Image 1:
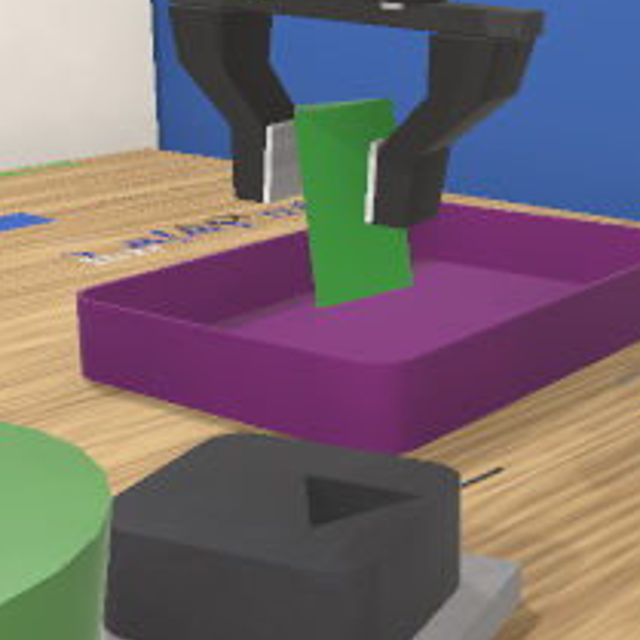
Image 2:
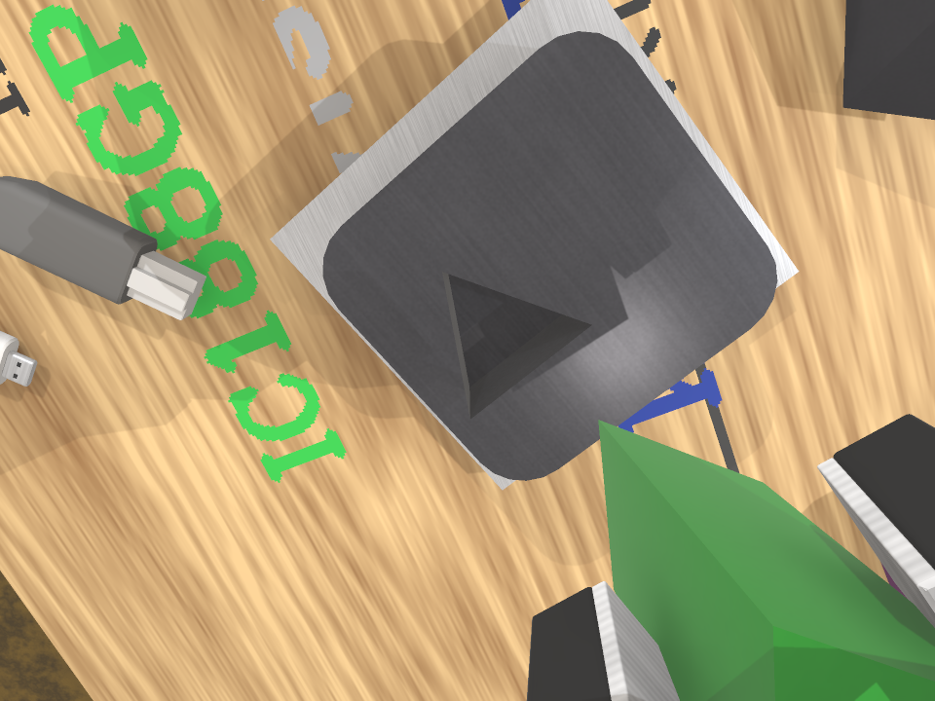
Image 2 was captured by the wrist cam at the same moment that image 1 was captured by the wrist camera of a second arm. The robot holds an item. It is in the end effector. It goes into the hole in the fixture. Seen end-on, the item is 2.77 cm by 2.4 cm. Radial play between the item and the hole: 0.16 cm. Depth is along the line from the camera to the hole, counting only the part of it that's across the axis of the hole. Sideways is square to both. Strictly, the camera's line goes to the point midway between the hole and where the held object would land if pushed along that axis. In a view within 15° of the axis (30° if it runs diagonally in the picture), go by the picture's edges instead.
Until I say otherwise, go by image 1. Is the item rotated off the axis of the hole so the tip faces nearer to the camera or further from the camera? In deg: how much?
Nearer, 3°
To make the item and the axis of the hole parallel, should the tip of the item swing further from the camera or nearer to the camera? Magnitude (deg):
Further, 3°
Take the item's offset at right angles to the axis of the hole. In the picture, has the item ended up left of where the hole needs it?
No
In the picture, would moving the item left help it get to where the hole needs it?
Yes
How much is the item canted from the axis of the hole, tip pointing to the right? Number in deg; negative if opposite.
6
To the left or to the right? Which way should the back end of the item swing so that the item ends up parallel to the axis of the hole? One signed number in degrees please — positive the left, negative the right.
-6
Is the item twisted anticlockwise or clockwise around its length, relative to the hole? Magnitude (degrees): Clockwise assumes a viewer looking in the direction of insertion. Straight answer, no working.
Clockwise, 3°
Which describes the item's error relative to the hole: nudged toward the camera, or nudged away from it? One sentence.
It's nudged away from the camera.
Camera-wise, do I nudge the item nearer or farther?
nearer
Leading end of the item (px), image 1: (349, 293)
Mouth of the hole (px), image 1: (346, 498)
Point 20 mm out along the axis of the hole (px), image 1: (345, 421)
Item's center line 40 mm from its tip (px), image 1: (330, 133)
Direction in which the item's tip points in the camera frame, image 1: [0.13, 0.96, 0.24]
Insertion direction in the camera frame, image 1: [0.03, 0.96, 0.29]
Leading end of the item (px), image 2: (658, 499)
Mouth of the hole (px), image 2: (501, 340)
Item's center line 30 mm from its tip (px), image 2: (764, 627)
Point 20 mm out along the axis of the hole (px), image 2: (507, 372)
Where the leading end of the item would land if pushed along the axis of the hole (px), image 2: (599, 389)
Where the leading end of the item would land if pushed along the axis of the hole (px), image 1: (351, 462)
